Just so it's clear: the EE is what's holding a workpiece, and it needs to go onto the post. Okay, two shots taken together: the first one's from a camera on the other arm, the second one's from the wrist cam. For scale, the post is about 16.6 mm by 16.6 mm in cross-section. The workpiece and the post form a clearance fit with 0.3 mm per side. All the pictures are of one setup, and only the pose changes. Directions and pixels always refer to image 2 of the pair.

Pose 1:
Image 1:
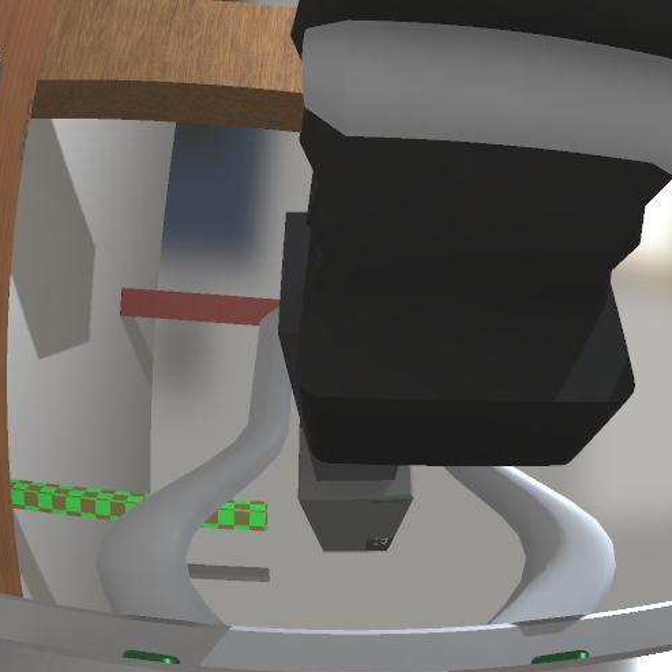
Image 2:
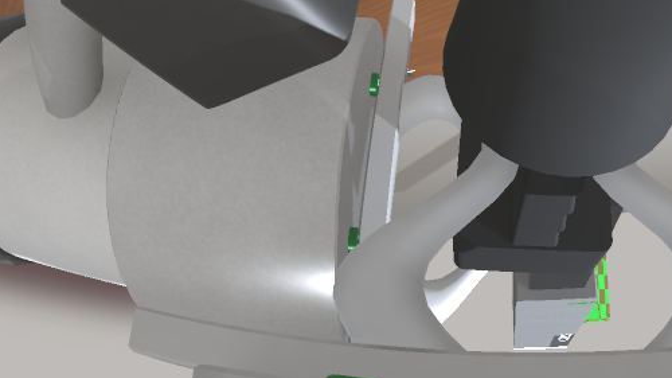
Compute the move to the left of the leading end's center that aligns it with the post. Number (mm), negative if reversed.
-8.9
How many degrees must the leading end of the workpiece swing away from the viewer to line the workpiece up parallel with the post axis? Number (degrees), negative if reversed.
1
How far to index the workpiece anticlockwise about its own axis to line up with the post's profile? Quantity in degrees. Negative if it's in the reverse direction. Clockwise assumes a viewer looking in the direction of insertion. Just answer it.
3
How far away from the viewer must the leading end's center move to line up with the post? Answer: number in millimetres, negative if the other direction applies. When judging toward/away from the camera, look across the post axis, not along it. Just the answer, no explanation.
10.7

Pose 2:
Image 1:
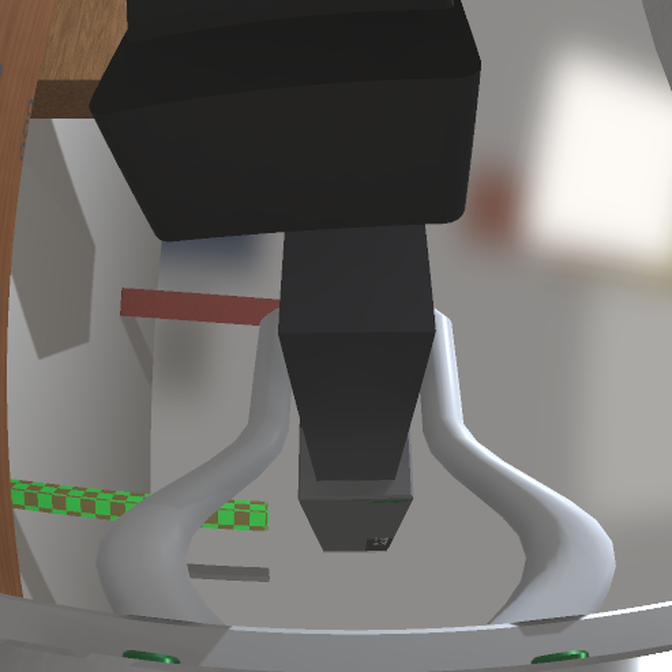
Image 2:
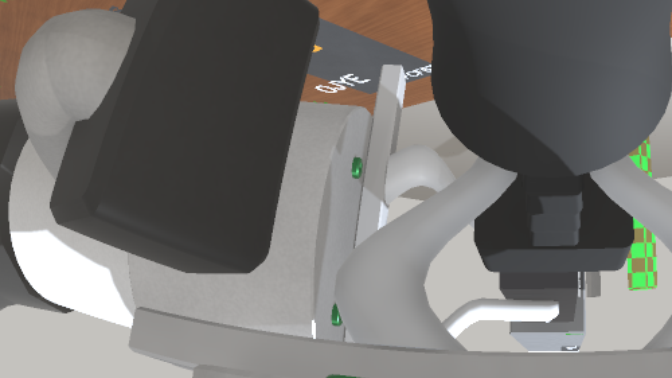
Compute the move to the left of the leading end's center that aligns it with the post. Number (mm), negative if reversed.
3.6
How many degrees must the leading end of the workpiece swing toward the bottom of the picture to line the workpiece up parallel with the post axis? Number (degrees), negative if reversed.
-4
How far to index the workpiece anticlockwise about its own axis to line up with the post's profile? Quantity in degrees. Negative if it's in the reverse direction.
0
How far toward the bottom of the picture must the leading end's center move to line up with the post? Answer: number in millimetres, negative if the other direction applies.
4.2

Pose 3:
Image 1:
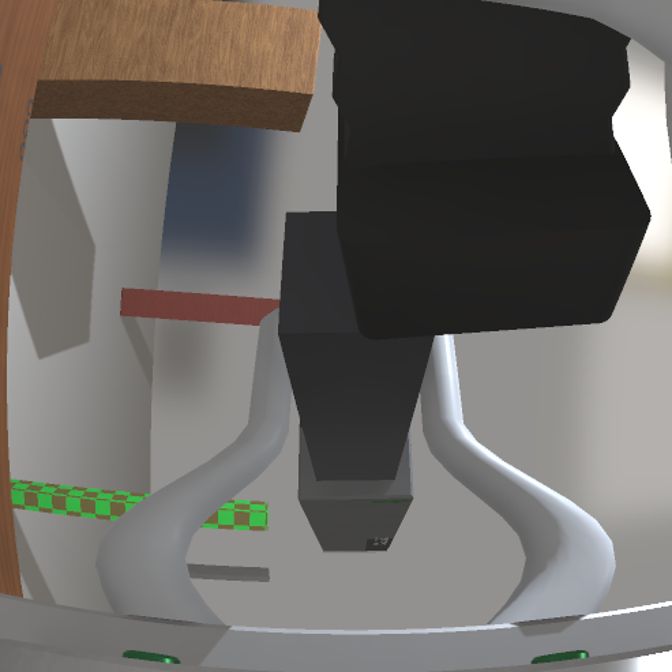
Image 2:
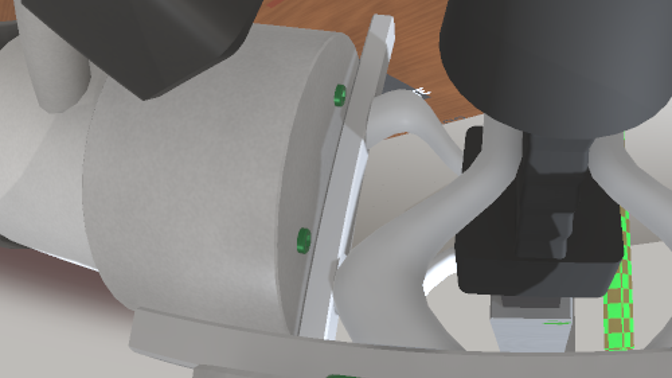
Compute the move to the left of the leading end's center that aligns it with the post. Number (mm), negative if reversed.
0.6
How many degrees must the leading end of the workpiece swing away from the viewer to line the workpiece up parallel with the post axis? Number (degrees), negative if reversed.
7
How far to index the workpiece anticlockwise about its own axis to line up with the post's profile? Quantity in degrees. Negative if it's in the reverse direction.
0
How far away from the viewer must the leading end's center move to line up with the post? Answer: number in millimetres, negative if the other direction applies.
12.6

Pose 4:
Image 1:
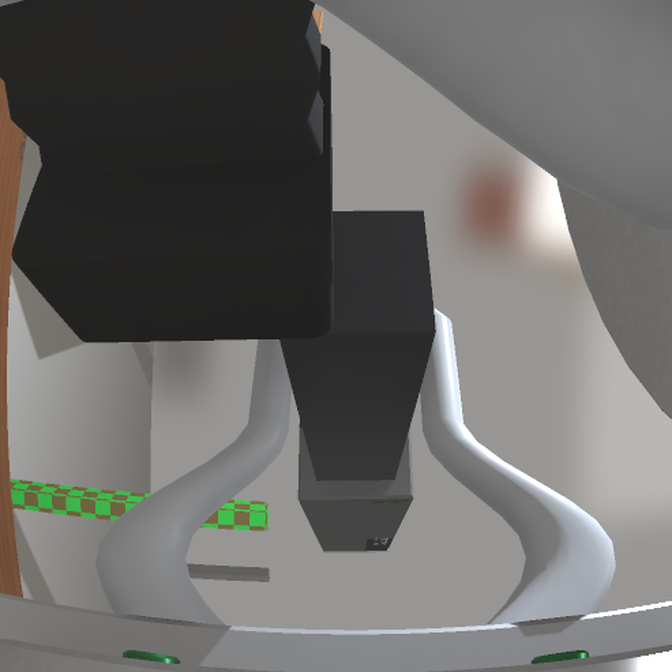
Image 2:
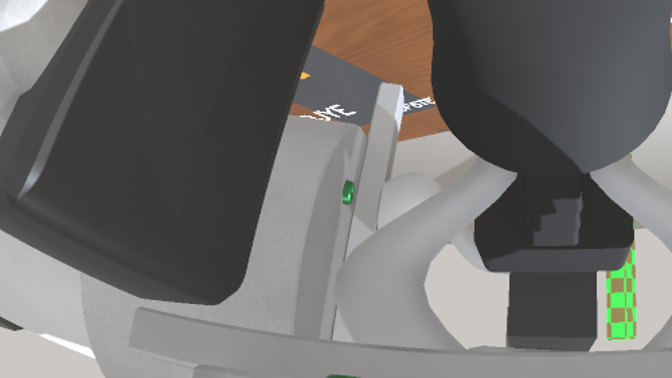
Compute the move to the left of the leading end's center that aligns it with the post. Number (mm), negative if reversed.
-1.3
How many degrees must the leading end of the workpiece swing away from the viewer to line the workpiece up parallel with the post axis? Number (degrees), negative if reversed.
-1
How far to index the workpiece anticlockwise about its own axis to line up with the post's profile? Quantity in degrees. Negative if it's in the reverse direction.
-1
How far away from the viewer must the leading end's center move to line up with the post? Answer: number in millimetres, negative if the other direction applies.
-15.0
